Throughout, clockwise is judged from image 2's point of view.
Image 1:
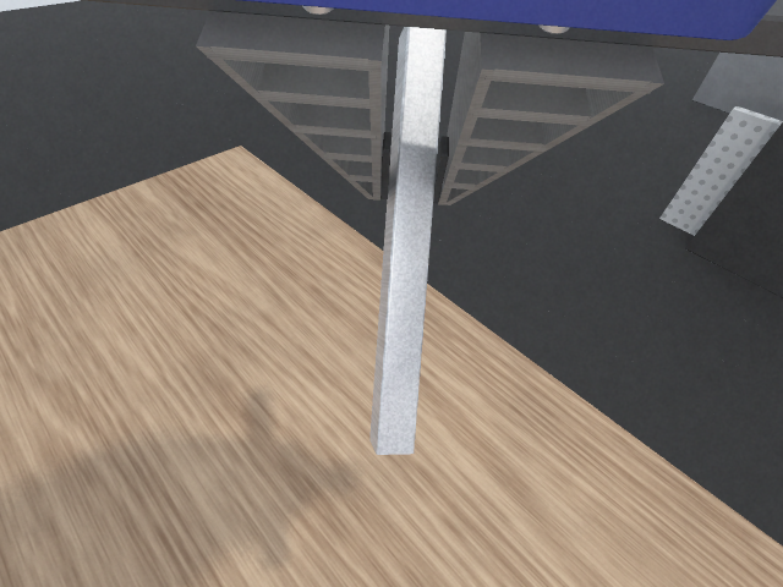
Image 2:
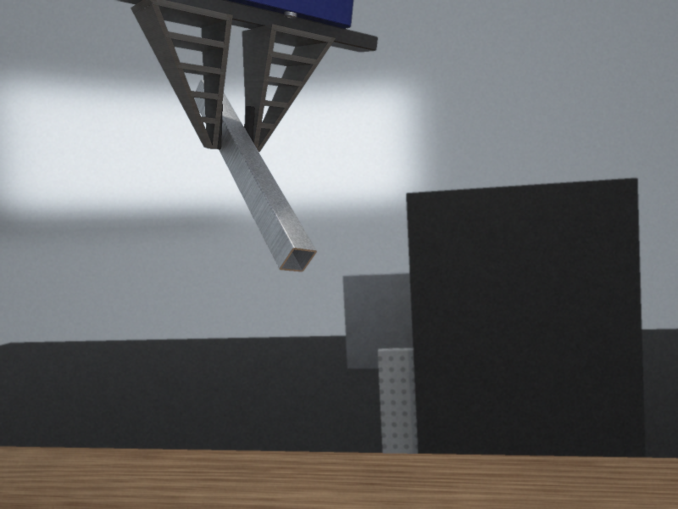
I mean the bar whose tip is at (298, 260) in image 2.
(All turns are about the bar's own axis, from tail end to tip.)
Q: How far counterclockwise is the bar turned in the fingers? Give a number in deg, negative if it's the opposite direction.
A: -13

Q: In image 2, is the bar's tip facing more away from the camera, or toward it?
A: toward
